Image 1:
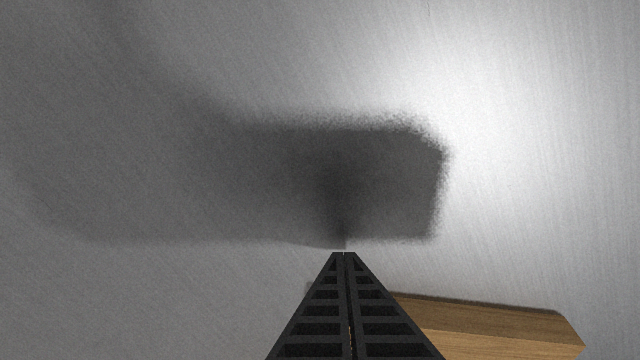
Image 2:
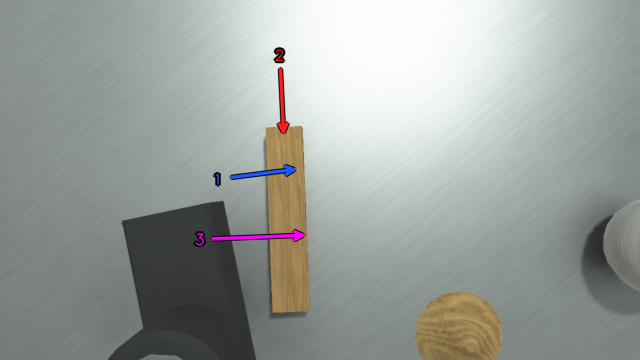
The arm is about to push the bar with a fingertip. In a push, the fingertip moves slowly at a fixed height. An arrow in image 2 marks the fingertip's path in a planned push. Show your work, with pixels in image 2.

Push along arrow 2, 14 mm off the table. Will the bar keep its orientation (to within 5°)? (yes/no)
Center of mass: (288, 218)
Path: (280, 69) to (283, 131)
The line of the push goes through the center of mass.
That leaves almost no lever to turn it.
Answer: yes
